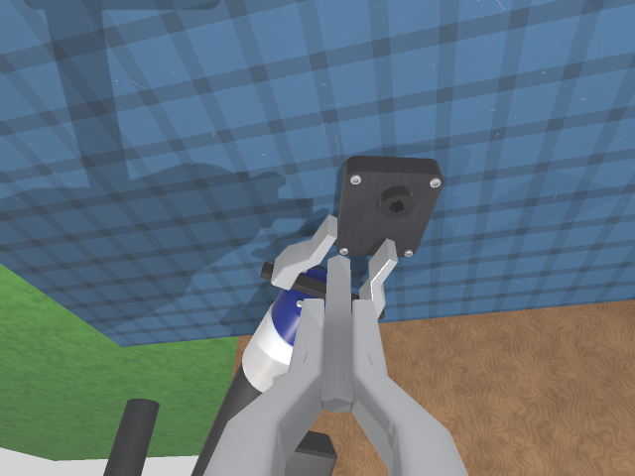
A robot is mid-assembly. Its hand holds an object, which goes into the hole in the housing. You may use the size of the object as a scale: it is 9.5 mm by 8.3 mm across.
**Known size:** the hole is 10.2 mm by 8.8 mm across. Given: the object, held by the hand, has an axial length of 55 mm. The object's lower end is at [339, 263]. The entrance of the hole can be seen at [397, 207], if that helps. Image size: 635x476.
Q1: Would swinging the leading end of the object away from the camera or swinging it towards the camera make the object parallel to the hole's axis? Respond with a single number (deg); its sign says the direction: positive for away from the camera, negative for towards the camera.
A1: -11
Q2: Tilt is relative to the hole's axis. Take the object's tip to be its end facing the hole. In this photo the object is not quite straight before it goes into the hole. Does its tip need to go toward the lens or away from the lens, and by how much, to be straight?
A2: Toward the lens, 11°
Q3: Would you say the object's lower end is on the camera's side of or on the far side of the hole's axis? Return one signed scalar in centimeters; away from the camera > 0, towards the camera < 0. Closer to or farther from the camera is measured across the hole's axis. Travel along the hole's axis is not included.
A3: -4.77
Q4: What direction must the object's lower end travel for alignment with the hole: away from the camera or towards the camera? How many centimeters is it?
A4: away, 4.77 cm
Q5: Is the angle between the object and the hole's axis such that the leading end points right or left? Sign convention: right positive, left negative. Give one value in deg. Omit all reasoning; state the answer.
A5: 1
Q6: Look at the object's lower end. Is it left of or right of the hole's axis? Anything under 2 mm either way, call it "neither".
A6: left
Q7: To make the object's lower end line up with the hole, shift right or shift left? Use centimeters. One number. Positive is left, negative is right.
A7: -2.95
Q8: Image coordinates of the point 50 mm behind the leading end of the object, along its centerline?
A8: [337, 388]
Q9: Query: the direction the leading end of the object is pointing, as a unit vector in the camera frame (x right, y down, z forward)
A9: [0.06, -0.62, 0.78]
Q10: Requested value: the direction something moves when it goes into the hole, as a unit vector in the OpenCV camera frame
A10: [0.01, -0.76, 0.65]
